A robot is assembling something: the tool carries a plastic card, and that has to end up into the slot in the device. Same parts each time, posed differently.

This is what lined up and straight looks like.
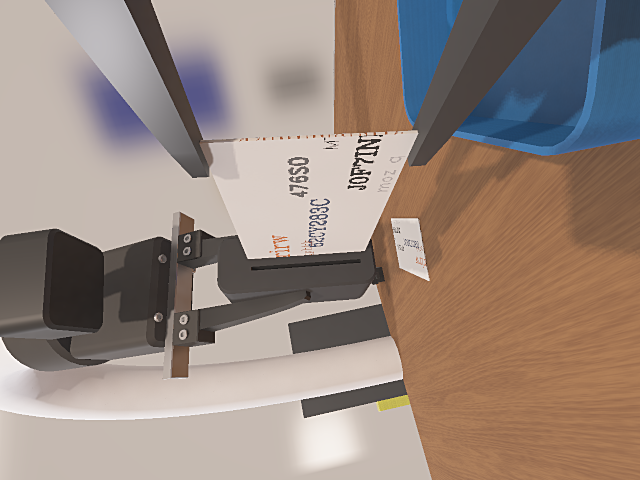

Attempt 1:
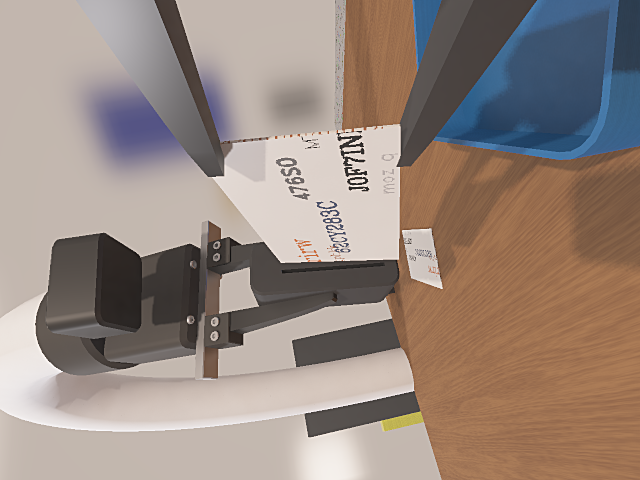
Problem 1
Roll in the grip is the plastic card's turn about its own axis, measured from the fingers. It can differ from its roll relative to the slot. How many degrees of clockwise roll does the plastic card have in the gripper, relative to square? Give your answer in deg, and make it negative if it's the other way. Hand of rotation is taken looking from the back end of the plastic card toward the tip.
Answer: 8
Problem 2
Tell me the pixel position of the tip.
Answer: (338, 260)

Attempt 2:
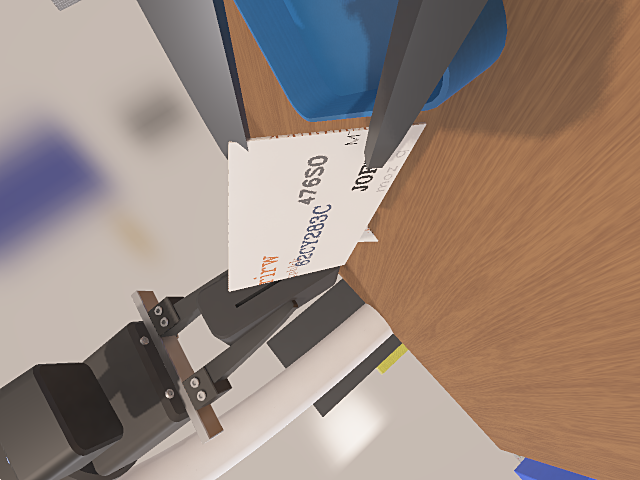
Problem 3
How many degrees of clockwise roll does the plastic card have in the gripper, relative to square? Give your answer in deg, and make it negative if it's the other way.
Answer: -14
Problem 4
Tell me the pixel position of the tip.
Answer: (289, 276)

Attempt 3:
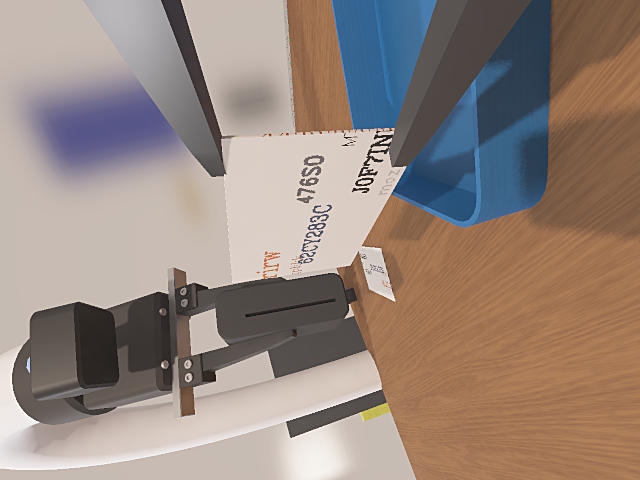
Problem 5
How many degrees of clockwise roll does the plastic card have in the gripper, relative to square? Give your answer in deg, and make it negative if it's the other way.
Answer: -8
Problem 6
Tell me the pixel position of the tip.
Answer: (293, 273)

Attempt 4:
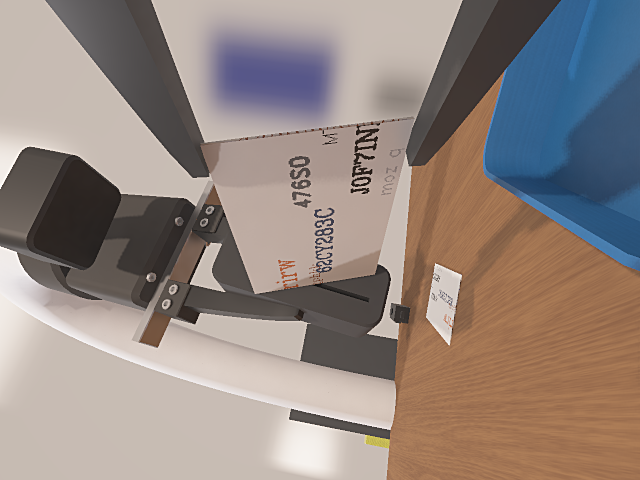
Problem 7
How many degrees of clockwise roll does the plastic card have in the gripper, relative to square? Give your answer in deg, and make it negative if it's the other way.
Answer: -4
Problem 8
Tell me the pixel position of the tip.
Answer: (315, 283)
